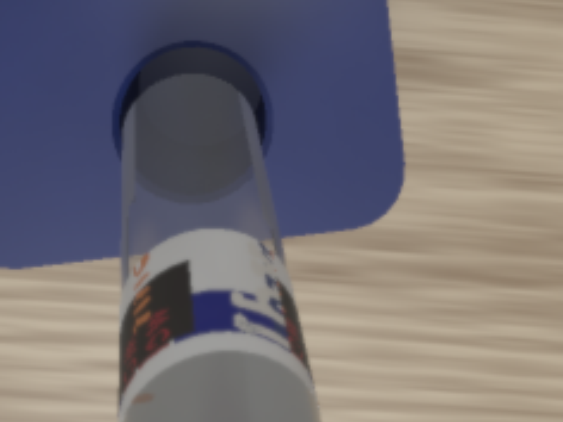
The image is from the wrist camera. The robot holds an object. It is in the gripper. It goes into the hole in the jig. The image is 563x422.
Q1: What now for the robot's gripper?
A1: Swing the object's tail end 5° left and 16° toward the top of the picture, pivoting on its tip. Then slide it straight in.

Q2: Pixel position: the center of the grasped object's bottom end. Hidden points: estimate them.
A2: (189, 132)

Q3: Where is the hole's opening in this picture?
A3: (192, 122)

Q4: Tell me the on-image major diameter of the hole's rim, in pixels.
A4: 149

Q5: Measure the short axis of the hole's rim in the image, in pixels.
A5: 146

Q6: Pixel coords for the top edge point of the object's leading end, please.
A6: (190, 77)

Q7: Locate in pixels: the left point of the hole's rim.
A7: (118, 122)

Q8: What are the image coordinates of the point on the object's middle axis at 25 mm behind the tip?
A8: (197, 208)

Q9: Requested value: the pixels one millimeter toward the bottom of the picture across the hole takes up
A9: 5.5

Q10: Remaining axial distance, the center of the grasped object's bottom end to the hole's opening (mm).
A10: Can't tell exactly from nearly end-on: roughly 0 to 20 mm. A side view would settle it.

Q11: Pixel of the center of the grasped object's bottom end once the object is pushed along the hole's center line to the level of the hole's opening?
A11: (191, 121)

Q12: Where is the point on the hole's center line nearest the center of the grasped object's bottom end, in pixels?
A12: (190, 133)

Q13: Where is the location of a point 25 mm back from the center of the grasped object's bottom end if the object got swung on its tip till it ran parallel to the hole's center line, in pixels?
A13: (182, 164)
